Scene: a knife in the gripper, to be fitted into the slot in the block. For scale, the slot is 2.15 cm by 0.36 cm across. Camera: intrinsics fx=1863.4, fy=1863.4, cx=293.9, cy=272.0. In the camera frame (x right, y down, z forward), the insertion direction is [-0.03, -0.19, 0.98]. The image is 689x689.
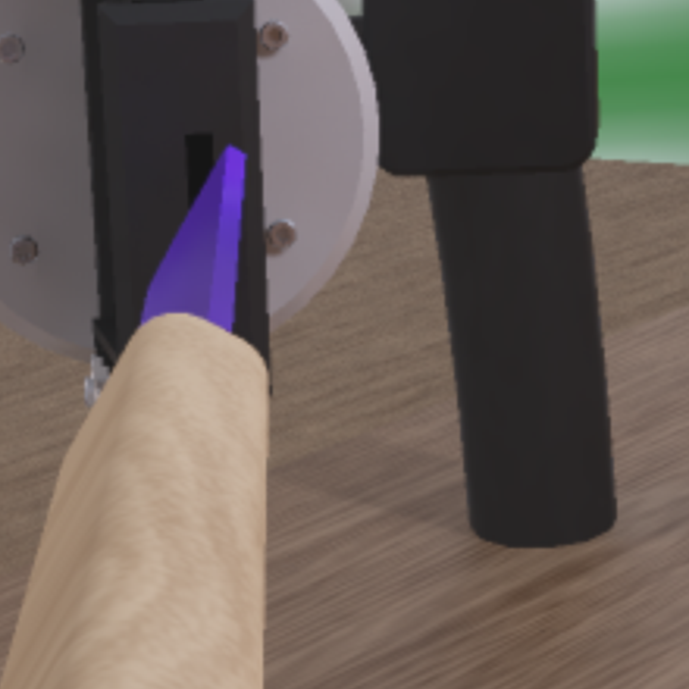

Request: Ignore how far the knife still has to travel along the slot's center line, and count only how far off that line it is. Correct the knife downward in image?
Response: Yes

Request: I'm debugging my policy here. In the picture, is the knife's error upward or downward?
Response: Upward

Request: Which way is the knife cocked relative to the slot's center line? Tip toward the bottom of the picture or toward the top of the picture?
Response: up

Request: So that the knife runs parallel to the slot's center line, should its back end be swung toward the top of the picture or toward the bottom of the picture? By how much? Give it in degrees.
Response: 6 degrees up

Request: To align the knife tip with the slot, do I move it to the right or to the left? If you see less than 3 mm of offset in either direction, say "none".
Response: none

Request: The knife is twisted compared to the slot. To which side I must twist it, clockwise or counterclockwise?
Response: Counterclockwise

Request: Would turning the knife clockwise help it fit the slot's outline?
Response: No.

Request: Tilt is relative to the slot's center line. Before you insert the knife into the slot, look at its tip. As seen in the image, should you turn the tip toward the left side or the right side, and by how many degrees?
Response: The left side, 2 degrees

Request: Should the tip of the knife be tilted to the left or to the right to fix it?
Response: The tip should be tilted to the left.

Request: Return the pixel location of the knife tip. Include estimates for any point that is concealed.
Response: (199, 203)

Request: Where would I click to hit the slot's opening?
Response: (202, 214)

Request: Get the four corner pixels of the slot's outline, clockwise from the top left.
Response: (184, 134), (212, 132), (220, 294), (193, 295)

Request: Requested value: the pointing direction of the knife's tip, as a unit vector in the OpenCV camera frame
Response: [-0.01, -0.30, 0.95]

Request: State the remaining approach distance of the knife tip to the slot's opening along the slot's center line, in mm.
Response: Unclear when looking along the axis: about 3 to 29 mm. A look from the side would settle it.

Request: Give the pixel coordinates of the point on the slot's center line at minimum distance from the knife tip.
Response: (201, 232)

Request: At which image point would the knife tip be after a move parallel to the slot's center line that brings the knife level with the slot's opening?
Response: (200, 187)

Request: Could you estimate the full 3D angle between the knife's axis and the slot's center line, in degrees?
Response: 7
